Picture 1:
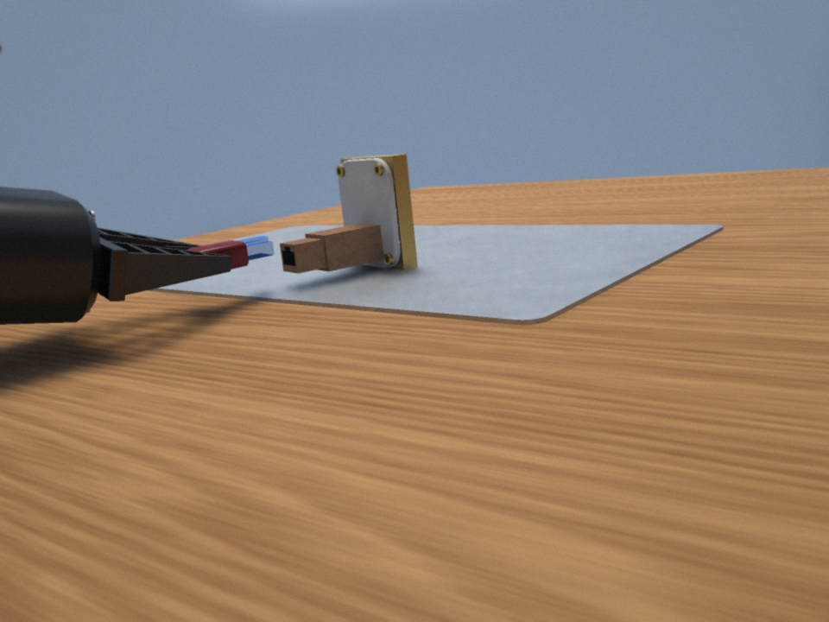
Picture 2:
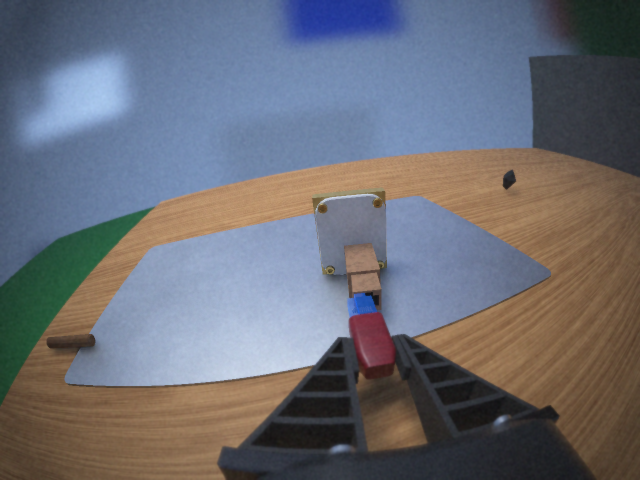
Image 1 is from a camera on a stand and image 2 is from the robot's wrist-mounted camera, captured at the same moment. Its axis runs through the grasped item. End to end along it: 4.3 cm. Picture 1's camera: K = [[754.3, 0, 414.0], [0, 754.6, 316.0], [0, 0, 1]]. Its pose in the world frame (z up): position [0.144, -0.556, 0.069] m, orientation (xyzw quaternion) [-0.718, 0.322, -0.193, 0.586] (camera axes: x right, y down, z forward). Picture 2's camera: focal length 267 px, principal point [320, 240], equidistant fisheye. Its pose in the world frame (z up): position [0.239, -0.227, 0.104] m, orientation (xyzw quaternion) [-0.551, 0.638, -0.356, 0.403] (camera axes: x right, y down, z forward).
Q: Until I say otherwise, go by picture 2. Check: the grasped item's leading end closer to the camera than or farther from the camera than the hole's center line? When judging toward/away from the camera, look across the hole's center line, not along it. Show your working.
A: Picture 2: tip at [359, 302], hole at [367, 301]
Picture 1: tip at [267, 247], hole at [288, 258]
Let g be the gap along the axis, d the offset away from picture 2's camera, and s the offset to the right in picture 2
s ≈ -4.3 mm
In picture 2 it looks -0.4 mm out along the axis: 0.63 g + 0.77 d + 0.02 s = -0.4
In picture 1 it looks 9.0 mm out along the axis: 0.89 g + 0.03 d - 0.46 s = 9.0
Solving: g = 8.1 mm, d = -7.1 mm
=> Closer

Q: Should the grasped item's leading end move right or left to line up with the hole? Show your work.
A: Tip at [359, 302], hole at [367, 301]
Gap along the axis ≈ 8.1 mm
Pushed straight in, it lands at [357, 292]
Its miss has a component of 8.3 px left
Scale that way ≈ 1.93 px/mm
Offset = 8.3 / 1.93 = 4.3 mm
=> Right

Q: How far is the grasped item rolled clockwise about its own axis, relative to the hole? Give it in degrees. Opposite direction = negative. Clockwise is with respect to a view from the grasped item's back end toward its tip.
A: +2

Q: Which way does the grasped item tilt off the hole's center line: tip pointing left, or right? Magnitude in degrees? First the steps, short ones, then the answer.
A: Tip at [359, 302]
30 mm back along its center line: [372, 347]
If it were straight, that would be at [366, 348]
The difference has a component of 6.7 px right
At about 2.51 px/mm, that's 6.7 / 2.51 = 2.7 mm
Its back end leans asin(2.7 / 30) = 5° that way, so its tip points left
=> 5° left
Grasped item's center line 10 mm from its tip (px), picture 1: [249, 250]
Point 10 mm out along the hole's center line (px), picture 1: [270, 262]
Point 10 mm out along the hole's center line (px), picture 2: [370, 313]
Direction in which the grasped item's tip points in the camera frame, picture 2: [-0.06, -0.42, 0.91]
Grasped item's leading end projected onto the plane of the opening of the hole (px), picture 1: [281, 244]

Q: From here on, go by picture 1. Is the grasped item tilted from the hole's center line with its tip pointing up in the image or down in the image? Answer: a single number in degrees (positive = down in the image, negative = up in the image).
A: -1

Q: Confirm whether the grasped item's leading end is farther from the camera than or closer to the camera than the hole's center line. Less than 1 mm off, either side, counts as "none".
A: Farther

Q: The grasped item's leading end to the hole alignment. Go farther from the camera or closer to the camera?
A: Closer
